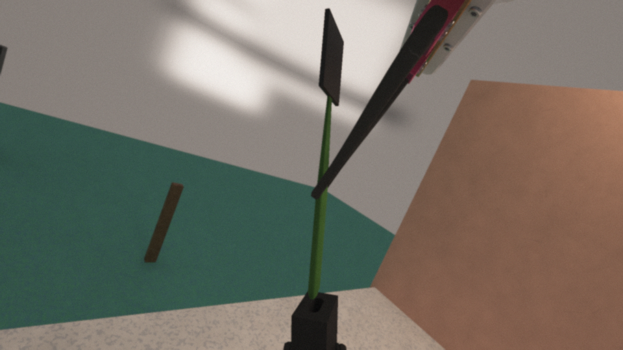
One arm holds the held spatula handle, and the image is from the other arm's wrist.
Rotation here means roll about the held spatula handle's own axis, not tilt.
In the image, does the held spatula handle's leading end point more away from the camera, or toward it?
Away
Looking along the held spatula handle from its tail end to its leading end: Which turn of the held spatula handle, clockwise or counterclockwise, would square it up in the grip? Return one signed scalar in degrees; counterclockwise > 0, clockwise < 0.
10
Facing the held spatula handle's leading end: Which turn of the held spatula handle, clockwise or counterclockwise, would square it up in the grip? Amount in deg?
10° clockwise
